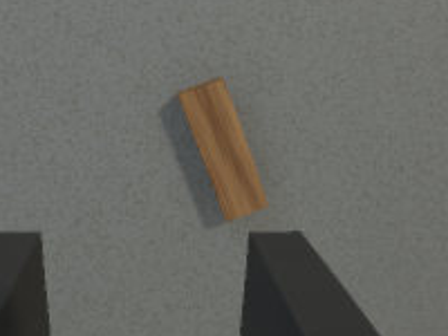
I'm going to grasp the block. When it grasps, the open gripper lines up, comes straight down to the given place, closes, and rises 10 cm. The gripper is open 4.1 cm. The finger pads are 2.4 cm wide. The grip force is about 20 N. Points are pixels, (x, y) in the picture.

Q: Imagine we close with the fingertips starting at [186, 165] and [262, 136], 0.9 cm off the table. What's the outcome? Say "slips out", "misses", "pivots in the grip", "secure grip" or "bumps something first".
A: secure grip
